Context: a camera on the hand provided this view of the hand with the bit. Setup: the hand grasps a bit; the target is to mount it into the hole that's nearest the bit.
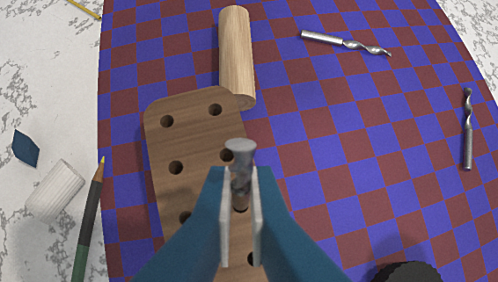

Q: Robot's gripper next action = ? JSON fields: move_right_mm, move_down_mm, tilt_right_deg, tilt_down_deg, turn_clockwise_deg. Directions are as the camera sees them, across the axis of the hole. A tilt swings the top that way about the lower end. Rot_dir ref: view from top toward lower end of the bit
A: {"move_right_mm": 0.0, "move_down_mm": 0.0, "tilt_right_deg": 0, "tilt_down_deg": 0, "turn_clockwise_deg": 0}
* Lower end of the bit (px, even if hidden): (240, 202)
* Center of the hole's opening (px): (240, 205)
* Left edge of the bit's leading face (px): (234, 202)
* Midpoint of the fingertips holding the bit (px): (240, 185)
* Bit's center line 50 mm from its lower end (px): (240, 163)
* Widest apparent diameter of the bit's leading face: 13 px
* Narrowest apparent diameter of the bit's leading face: 13 px
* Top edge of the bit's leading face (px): (240, 196)
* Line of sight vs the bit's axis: 11 degrees
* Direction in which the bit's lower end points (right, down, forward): [0.00, 0.40, 0.92]

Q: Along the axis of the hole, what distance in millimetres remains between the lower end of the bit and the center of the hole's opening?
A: Hard to tell from nearly end-on: probably 0 to 12 mm. A look from the side would help.
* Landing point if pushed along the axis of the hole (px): (240, 205)
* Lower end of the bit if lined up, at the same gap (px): (240, 202)
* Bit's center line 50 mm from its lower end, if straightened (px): (241, 162)
